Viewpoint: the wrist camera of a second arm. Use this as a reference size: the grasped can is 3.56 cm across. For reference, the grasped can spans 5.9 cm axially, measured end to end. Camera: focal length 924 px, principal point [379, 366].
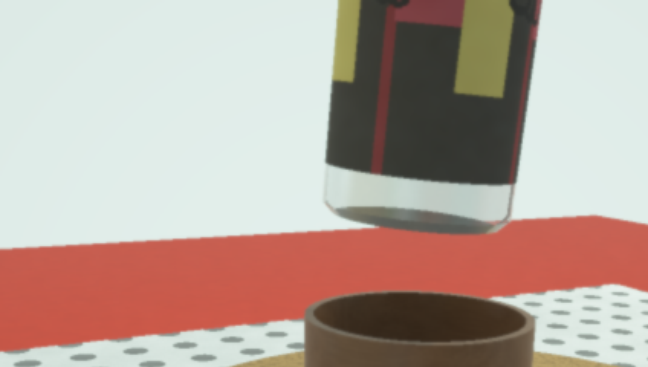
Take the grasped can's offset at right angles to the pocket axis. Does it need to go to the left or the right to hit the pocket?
right

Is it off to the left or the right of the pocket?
left

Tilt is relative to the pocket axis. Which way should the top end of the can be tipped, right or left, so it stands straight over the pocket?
It should be tipped left.
